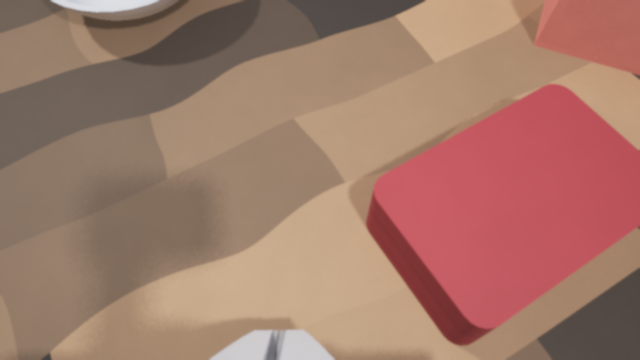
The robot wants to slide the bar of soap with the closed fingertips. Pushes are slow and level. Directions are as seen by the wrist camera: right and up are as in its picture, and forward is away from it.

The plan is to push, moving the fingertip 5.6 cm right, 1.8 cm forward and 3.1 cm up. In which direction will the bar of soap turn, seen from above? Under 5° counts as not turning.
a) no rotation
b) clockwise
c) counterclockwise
a

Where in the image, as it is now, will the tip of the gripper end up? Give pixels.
[454, 237]

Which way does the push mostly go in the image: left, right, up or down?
right

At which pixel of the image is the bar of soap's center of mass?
[510, 206]

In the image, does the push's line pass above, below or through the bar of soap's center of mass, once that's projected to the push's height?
Through it

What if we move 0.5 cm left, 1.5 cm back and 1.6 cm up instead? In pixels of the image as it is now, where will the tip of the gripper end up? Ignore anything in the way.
[253, 310]

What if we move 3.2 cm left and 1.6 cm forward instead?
[185, 331]

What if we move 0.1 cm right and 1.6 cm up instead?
[282, 295]

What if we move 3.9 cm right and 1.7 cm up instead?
[413, 289]

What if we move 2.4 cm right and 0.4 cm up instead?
[361, 337]

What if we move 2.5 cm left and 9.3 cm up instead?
[194, 27]
